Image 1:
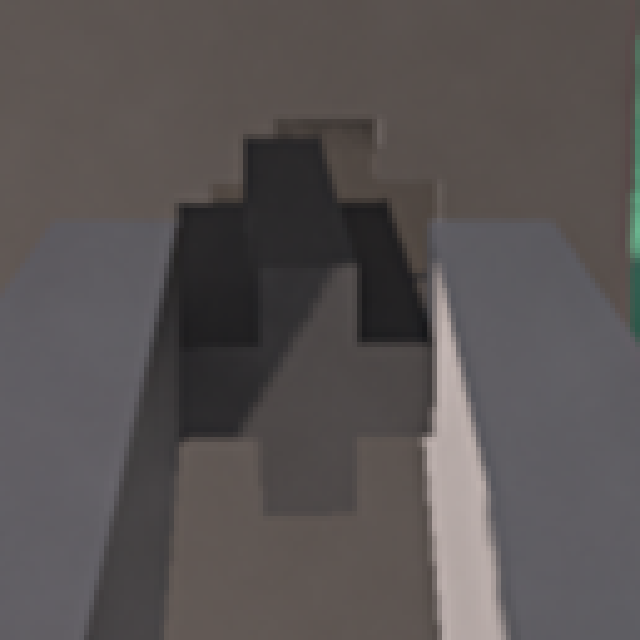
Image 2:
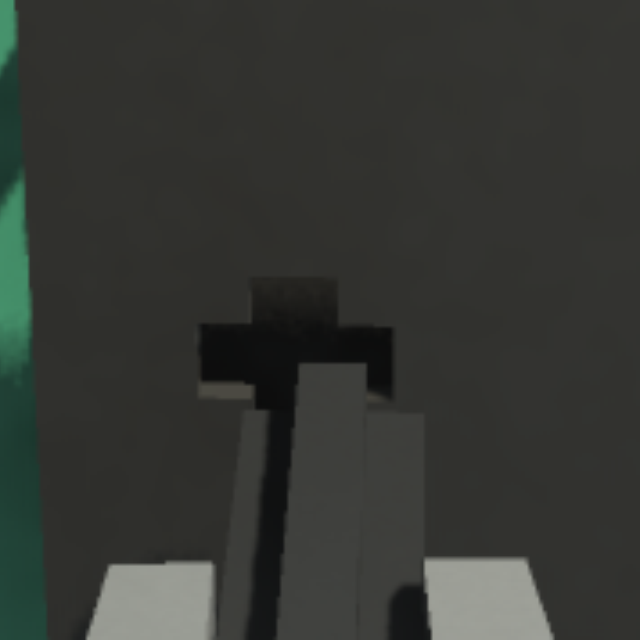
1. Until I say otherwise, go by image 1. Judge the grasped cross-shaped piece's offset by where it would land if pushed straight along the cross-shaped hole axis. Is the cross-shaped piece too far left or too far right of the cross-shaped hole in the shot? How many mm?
Left, 2.7 mm
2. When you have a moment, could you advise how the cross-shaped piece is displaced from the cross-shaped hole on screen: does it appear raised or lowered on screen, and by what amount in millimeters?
Raised, 1.2 mm
